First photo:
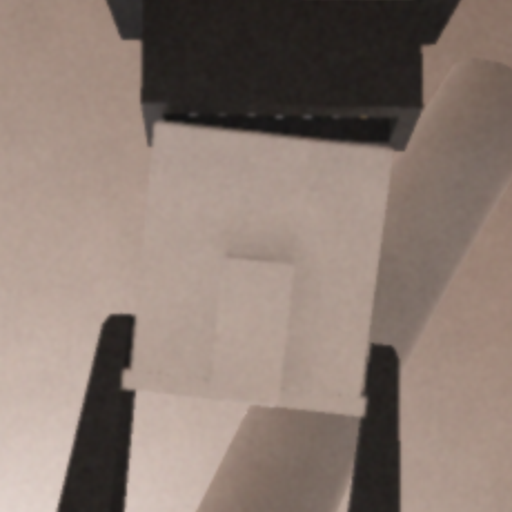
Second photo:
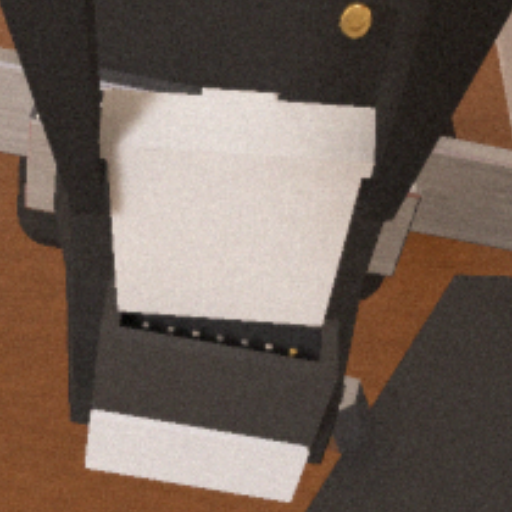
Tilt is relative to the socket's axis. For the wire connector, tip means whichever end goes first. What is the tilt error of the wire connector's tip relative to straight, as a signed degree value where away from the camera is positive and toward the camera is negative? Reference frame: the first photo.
-17°
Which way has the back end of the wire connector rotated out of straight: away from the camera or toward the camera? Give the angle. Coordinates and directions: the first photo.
Away from the camera, 17°
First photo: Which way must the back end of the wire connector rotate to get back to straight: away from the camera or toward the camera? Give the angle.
Toward the camera, 17°
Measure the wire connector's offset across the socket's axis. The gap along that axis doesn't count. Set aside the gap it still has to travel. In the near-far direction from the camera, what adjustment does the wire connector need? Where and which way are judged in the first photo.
Move it farther from the camera.
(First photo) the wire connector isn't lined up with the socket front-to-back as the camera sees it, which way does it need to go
back, away from the camera
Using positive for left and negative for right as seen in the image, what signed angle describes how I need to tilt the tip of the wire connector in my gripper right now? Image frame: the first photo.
7°
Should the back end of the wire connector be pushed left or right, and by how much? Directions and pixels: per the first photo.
Right, 7°
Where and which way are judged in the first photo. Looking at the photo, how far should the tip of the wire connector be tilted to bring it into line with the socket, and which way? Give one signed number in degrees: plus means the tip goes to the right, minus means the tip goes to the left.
-7°
